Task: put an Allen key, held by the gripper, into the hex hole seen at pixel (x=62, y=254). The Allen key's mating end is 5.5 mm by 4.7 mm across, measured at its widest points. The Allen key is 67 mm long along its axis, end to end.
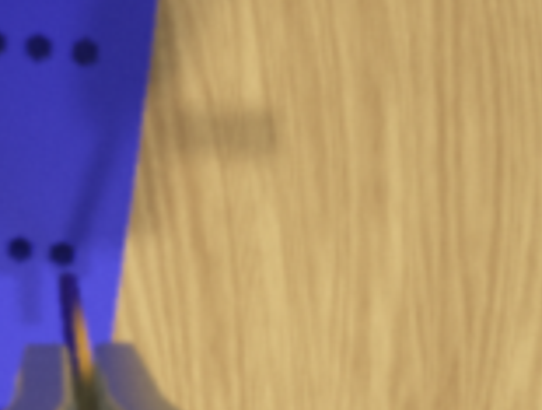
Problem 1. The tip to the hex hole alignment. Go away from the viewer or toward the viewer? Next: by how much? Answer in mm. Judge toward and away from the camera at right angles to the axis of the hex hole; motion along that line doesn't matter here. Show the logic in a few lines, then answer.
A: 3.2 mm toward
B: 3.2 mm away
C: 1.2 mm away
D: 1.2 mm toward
Tip at [67, 281], hex hole at [62, 254]
Gap along the axis ≈ 8.1 mm
Pushed straight in, it lands at [68, 267]
Its miss has a component of 12.4 px away from the viewer
Scale that way ≈ 3.89 px/mm
Offset = 12.4 / 3.89 = 3.2 mm
Final answer: A
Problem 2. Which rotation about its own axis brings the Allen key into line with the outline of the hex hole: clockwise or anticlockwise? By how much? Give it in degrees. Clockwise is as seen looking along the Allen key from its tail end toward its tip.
Unclear from this view: somewhere between 16° clockwise and 22° anticlockwise. A closer look or another angle would help.
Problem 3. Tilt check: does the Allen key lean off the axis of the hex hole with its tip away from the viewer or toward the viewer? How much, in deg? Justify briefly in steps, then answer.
If it were straight, the Allen key would be seen about 24° from end-on
It's seen about 25° from end-on
Its tail end leans 25 - 24 = 1° away from the viewer, so its tip points toward the viewer
Final answer: 1° toward
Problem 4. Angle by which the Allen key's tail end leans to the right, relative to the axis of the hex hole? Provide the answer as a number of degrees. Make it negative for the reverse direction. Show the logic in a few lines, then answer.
Tip at [67, 281]
50 mm back along its center line: [83, 400]
If it were straight, that would be at [57, 397]
The difference has a component of 25.4 px to the right
At about 5.73 px/mm, that's 25.4 / 5.73 = 4.4 mm
Its tail end leans asin(4.4 / 50) = 5° that way, so its tip points to the left
Final answer: 5
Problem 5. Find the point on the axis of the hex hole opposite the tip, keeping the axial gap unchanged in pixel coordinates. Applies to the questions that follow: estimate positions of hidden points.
[60, 267]
